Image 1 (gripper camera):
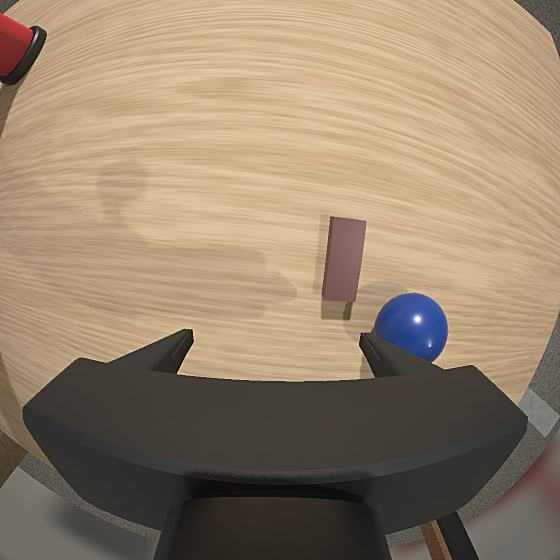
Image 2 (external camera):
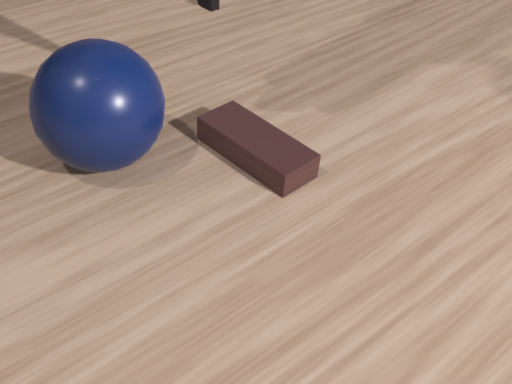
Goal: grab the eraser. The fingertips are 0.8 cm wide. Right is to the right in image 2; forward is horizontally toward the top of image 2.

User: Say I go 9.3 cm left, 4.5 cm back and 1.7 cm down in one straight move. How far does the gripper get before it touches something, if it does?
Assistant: About 4.8 cm
